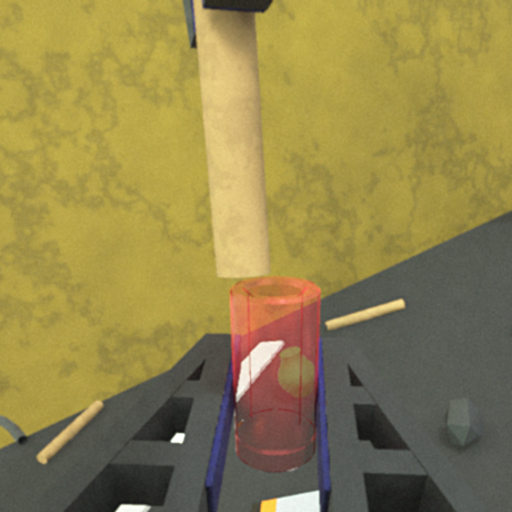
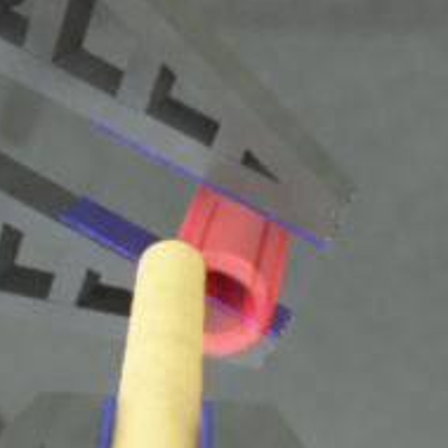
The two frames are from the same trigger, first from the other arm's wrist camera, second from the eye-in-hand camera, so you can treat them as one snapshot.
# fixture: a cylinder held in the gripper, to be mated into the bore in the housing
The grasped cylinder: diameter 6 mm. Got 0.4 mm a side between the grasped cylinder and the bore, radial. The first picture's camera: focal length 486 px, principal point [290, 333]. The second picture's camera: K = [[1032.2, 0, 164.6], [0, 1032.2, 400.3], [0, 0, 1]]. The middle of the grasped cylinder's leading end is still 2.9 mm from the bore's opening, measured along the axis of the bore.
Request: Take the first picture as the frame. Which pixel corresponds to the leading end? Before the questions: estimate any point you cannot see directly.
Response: [243, 273]
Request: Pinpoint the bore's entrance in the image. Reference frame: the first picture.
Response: [275, 287]
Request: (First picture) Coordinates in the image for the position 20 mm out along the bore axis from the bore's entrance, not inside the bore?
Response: [274, 108]
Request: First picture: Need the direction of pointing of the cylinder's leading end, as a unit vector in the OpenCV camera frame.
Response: [0.05, 0.97, 0.24]
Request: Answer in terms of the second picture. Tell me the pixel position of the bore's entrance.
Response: [213, 306]
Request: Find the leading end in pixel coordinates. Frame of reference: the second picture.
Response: [171, 271]
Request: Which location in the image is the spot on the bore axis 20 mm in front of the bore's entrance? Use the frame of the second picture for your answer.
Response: [176, 425]
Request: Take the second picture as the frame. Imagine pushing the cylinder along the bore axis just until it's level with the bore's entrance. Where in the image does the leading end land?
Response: [177, 257]
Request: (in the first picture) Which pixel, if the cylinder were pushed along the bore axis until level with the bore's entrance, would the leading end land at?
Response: [244, 298]
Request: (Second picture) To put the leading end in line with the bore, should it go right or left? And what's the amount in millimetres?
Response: right, 4.7 mm
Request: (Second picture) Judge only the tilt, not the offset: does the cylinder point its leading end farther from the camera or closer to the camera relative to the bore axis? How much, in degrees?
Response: farther, 3 degrees
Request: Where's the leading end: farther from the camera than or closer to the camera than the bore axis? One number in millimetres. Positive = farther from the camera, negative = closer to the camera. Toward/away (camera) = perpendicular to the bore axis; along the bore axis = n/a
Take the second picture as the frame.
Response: -3.6
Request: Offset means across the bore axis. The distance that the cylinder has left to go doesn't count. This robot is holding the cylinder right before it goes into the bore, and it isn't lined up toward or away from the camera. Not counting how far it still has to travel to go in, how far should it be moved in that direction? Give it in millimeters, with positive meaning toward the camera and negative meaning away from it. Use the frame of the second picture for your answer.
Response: -3.6 mm
